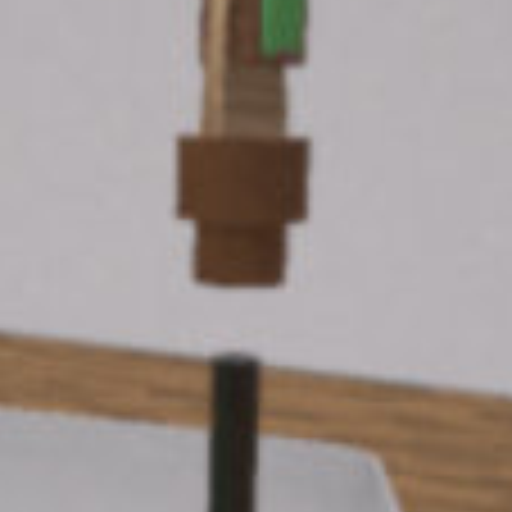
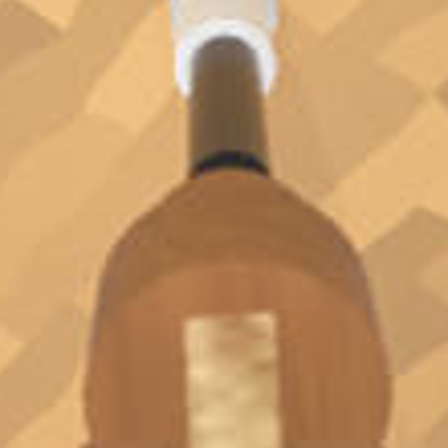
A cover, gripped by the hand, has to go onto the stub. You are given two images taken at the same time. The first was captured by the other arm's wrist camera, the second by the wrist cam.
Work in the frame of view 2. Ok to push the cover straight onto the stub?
Yes. It's lined up and straight, so push it straight on.
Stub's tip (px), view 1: (236, 357)
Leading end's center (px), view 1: (239, 282)
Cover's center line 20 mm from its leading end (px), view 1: (242, 173)
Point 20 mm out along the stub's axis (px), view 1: (239, 251)
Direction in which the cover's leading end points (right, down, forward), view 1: [-0.02, 0.99, 0.17]
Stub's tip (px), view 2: (230, 192)
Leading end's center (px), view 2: (231, 251)
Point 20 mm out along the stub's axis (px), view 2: (234, 279)
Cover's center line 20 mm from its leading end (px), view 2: (235, 357)
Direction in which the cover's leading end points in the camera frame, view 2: [0.00, -0.33, 0.94]
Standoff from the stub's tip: 14.3 mm
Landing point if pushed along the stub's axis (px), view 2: (228, 191)
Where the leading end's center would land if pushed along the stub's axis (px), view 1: (236, 357)
